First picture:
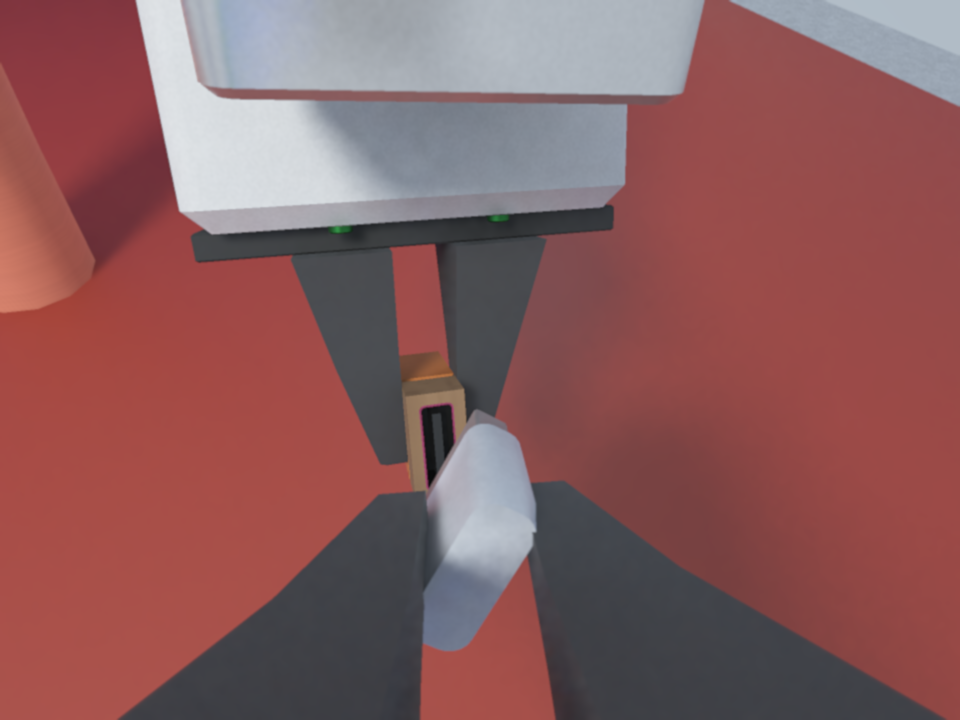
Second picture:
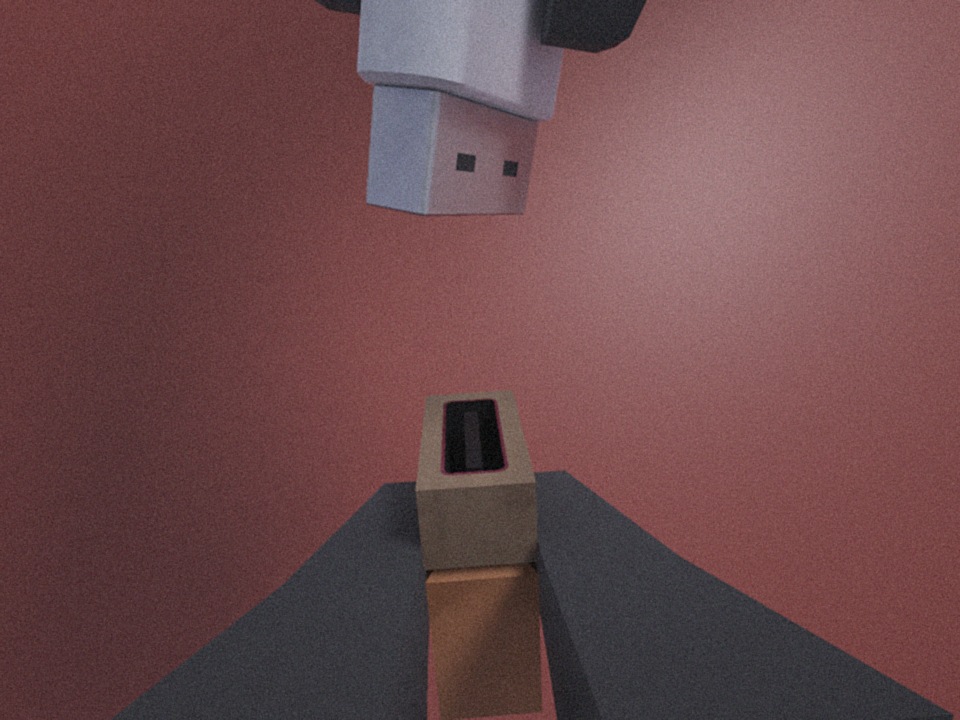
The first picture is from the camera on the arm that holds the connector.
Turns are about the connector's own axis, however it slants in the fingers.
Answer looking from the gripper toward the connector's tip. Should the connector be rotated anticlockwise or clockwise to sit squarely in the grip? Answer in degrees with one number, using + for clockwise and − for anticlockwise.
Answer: -32
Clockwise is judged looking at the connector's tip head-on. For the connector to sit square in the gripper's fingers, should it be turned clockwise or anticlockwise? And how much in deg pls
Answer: clockwise, 32°
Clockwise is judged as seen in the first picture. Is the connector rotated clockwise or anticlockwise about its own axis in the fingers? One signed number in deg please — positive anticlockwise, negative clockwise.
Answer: -32
